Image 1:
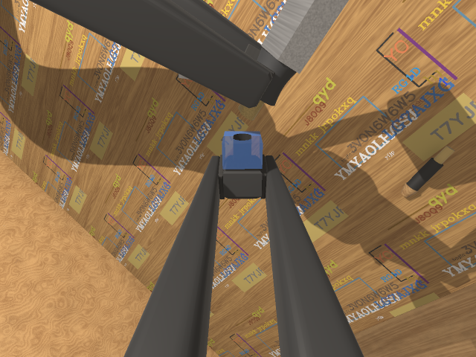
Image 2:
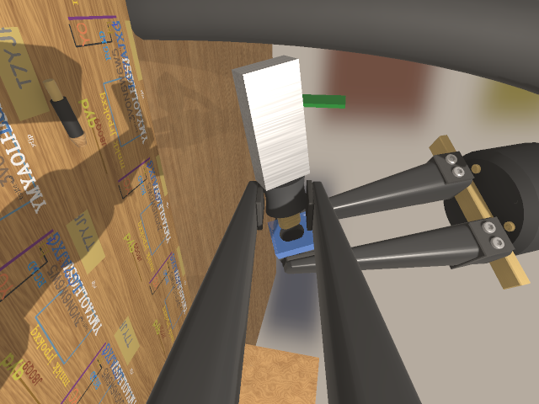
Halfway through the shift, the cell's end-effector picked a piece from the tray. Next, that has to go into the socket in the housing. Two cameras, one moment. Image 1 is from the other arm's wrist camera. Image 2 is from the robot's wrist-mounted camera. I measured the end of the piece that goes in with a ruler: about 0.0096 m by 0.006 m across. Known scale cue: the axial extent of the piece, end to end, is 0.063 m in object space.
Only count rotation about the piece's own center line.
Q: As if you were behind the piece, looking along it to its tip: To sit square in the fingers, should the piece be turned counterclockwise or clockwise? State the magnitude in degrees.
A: Clockwise, 28°
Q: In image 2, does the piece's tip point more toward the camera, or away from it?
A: Away
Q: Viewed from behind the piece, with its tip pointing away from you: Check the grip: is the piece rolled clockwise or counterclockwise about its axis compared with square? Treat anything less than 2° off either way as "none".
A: Counterclockwise
